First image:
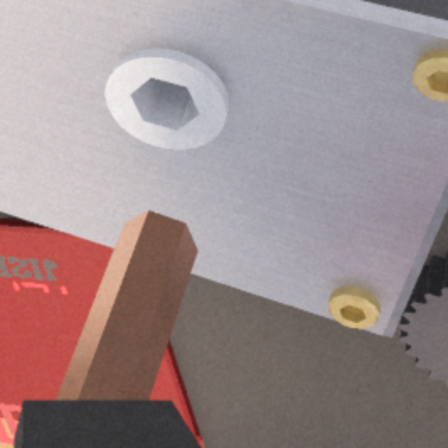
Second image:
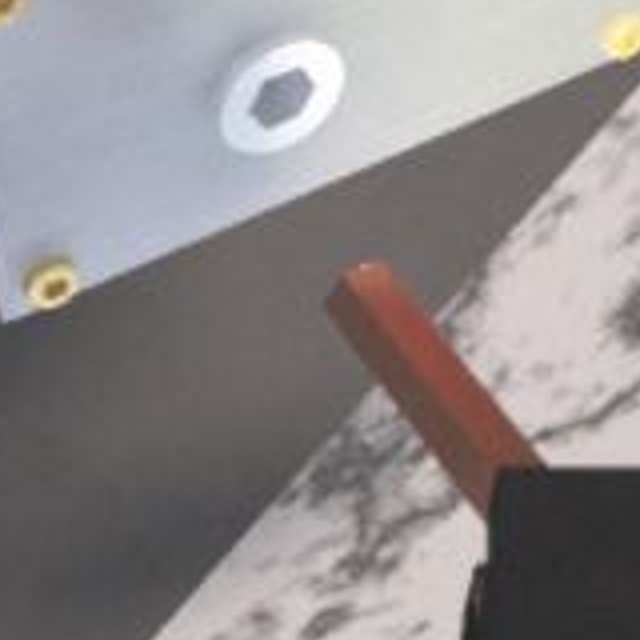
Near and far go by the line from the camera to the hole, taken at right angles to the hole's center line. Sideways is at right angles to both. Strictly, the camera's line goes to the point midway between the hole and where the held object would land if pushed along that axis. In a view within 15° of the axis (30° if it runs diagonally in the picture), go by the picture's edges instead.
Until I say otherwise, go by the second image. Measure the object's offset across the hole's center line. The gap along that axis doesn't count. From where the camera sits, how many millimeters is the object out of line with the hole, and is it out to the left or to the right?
5.5 mm, to the left
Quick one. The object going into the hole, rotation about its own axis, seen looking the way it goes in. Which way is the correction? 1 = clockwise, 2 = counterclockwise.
2
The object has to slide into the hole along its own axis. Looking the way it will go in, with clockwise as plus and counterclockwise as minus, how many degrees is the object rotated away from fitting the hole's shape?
+3.4°
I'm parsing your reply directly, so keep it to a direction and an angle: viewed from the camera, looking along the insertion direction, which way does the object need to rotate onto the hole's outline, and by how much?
counterclockwise 3.4°
